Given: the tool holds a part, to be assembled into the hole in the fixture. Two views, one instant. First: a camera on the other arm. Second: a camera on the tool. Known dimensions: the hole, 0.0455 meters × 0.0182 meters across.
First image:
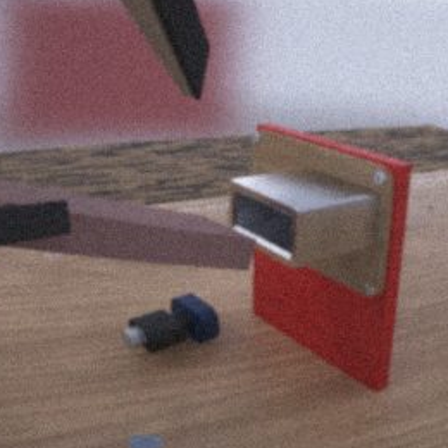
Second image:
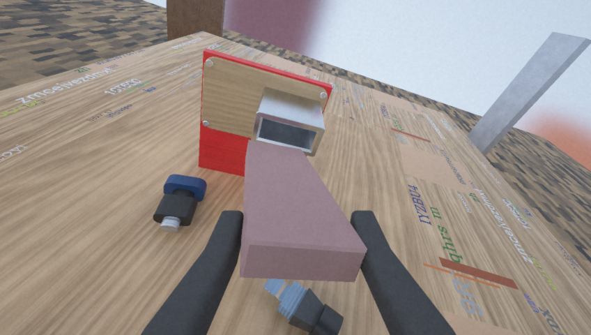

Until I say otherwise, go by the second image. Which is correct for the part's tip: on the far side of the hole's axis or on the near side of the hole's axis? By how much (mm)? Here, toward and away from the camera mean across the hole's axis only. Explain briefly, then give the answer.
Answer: The second image: tip at [273, 153], hole at [287, 135]
The first image: tip at [225, 242], hole at [259, 222]
Let g be the gap along the axis, d the offset away from the second image's camera, and s the offset to the right in the second image
s ≈ -9.6 mm
In the second image it looks 14.7 mm out along the axis: 0.51 g + 0.86 d + 0.04 s = 14.7
In the first image it looks 18.4 mm out along the axis: 0.83 g + 0.15 d - 0.53 s = 18.4
Solving: g = 14.4 mm, d = 9.0 mm
Final answer: 9.0 mm to the far side
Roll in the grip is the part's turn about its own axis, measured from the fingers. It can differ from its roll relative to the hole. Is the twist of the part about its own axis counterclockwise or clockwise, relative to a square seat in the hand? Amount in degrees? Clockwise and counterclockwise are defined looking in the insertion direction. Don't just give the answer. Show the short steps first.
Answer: Across its tip, its midline runs from [248, 149] to [297, 157]
Square in the fingers, that would run from [248, 154] to [298, 152]
So it's rolled about 13° clockwise
Final answer: 13° clockwise
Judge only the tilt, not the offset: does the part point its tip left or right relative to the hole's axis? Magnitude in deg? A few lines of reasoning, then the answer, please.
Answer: Tip at [273, 153]
50 mm back along its center line: [280, 178]
If it were straight, that would be at [267, 198]
The difference has a component of 11.4 px right
At about 1.6 px/mm, that's 11.4 / 1.6 = 7.1 mm
Its rear end leans asin(7.1 / 50) = 8° that way, so its tip points left
Final answer: 8° left
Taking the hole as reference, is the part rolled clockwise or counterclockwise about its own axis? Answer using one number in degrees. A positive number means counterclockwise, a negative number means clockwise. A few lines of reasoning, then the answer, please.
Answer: Across its tip, its midline runs from [248, 149] to [297, 157]
Matched to the hole, that would run from [248, 148] to [297, 157]
So it's rolled about 1° counterclockwise
Final answer: 1
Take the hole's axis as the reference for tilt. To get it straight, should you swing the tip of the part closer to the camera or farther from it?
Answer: closer
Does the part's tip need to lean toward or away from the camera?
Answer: It needs to lean toward the camera.
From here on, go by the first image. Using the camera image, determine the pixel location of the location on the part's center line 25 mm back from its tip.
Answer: [186, 237]
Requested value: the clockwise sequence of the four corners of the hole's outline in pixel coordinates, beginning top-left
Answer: [234, 192], [289, 217], [287, 254], [234, 226]
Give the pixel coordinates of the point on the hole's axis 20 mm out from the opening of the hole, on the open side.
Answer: [225, 229]
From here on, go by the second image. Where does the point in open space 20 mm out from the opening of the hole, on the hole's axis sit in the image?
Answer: [286, 149]
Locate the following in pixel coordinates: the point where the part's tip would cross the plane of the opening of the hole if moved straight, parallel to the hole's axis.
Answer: [275, 143]
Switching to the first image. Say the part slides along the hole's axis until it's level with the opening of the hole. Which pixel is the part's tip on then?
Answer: [249, 236]
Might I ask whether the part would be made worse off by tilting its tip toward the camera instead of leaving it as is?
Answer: No
